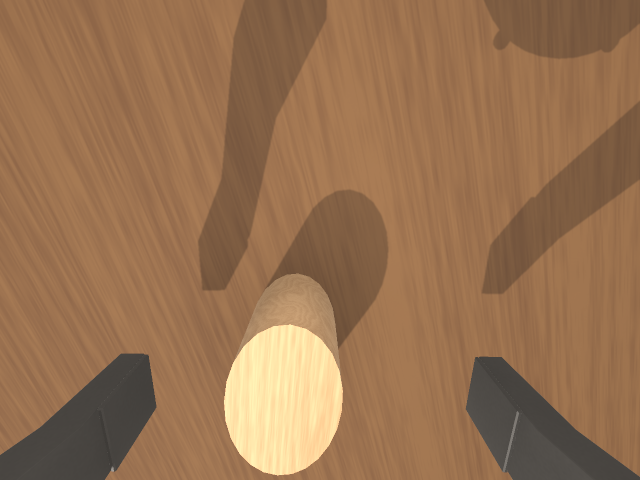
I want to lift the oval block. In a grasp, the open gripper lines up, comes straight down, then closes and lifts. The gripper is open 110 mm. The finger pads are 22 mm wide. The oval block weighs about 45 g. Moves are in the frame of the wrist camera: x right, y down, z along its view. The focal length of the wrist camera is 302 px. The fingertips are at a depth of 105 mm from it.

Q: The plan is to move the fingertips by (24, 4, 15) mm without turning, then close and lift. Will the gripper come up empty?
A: No
